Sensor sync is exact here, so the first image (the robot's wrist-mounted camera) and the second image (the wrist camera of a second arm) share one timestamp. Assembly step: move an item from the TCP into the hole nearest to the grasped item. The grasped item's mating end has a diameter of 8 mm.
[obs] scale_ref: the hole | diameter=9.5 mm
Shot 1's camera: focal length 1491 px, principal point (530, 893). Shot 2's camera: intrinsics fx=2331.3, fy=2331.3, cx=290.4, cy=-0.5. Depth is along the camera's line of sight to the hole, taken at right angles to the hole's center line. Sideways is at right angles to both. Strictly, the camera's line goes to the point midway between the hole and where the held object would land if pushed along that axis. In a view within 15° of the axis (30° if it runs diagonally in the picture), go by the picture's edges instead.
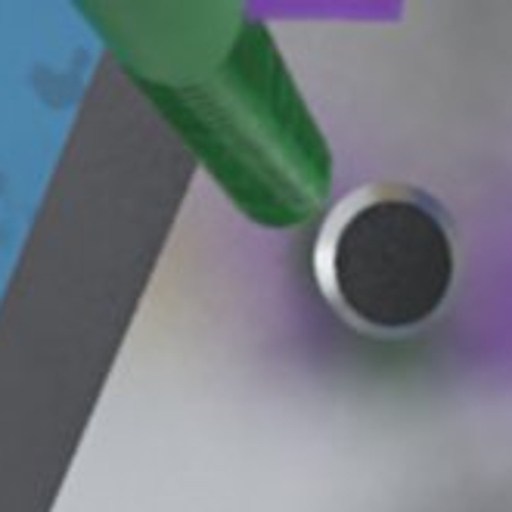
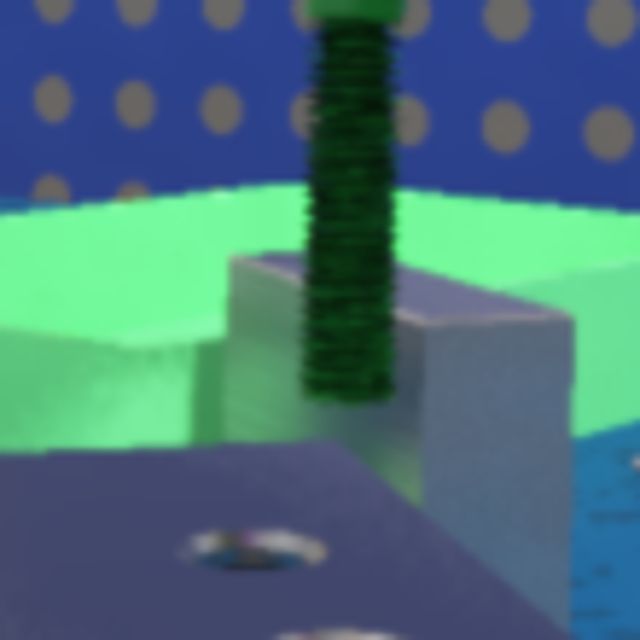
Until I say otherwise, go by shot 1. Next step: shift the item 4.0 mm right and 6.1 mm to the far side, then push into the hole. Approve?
Not yet. That move goes the wrong way. Shift the item 4.0 mm right and 6.1 mm to the near side. Then slide it straight in.
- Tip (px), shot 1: (278, 172)
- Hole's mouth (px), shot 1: (390, 260)
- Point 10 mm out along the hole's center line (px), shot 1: (375, 227)
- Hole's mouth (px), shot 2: (251, 550)
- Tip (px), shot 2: (346, 396)
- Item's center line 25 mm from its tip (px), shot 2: (354, 73)
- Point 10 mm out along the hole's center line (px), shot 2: (254, 420)
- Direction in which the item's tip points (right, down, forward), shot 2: [-0.02, 1.00, 0.02]
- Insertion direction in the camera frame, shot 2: [-0.02, 1.00, 0.03]
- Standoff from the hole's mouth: 11.6 mm
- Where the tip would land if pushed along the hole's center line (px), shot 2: (344, 545)
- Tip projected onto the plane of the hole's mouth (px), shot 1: (306, 216)

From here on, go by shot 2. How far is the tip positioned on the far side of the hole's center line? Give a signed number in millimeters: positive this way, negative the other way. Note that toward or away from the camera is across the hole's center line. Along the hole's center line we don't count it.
1.7
